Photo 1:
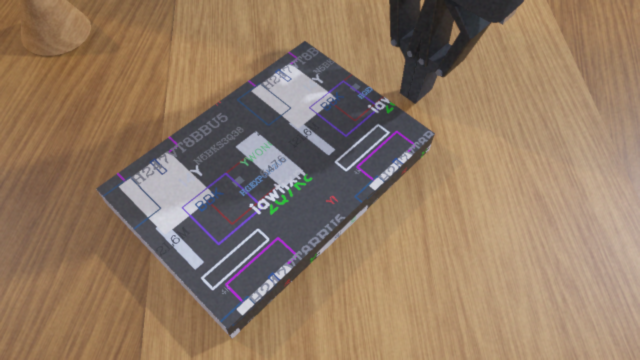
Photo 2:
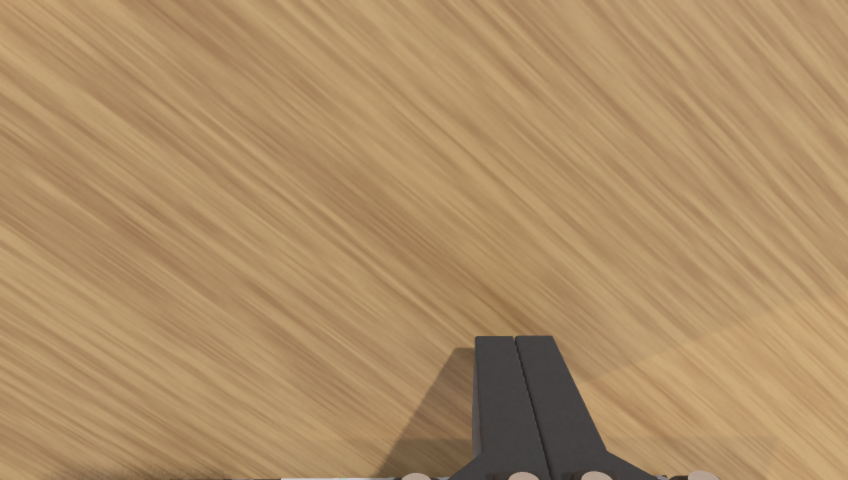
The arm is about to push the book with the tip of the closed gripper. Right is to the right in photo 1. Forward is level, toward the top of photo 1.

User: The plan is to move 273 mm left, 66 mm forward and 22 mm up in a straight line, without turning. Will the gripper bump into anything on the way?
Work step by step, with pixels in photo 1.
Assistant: Path of the gripper's tip: (416, 90) to (74, 4)
Height above the table: 8 mm to 30 mm
After 43 mm, a finger hits the book at (353, 85).
Answer: Yes
